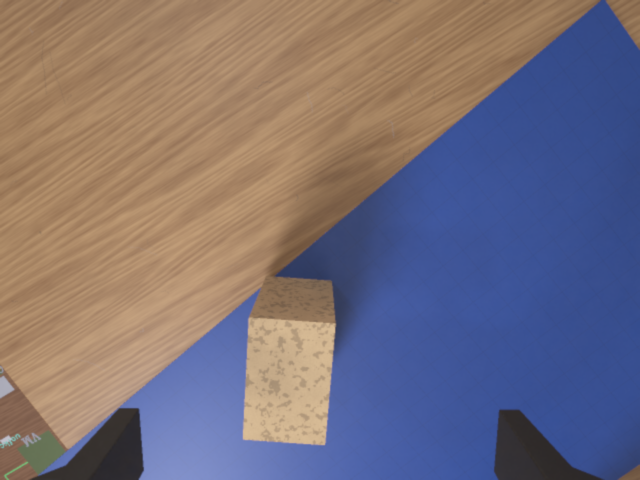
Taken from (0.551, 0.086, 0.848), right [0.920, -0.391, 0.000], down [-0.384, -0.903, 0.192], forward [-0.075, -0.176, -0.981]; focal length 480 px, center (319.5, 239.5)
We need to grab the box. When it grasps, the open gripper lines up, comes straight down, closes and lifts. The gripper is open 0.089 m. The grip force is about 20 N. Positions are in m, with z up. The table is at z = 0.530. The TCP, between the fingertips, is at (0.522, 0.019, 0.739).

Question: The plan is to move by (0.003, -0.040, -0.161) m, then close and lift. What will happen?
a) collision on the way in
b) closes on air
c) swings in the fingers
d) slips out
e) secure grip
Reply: a

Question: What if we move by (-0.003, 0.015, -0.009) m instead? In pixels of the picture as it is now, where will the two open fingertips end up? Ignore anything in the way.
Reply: (119, 375) and (456, 376)

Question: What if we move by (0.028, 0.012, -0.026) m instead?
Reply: (241, 321) and (543, 322)
